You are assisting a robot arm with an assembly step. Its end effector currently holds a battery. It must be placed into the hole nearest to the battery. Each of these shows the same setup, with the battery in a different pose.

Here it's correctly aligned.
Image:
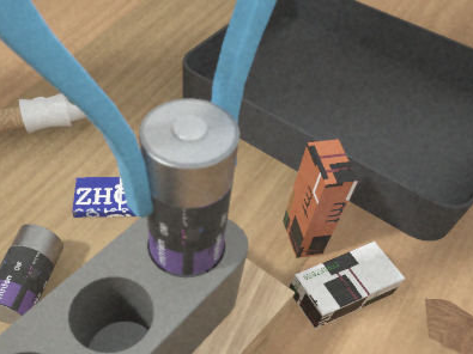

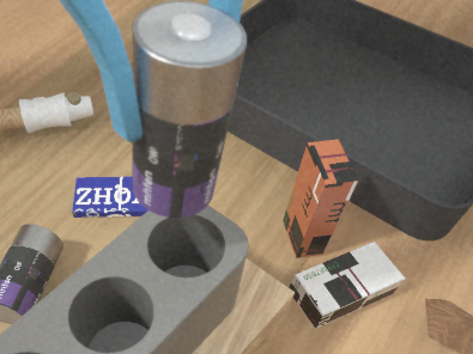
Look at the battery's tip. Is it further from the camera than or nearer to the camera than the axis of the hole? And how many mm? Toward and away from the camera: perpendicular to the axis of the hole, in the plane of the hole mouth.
6.9 mm further
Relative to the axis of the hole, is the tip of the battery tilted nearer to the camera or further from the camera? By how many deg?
1 degree nearer
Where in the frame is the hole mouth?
(186, 244)
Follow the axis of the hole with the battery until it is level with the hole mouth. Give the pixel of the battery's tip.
(173, 228)

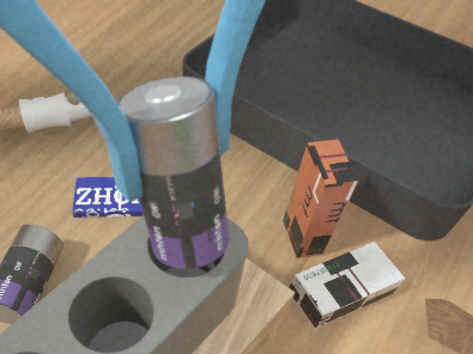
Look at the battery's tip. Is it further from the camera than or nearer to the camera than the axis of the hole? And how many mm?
3.4 mm nearer
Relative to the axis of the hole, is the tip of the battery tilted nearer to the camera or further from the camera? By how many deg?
13 degrees nearer
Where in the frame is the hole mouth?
(186, 244)
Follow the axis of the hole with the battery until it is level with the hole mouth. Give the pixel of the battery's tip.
(190, 252)
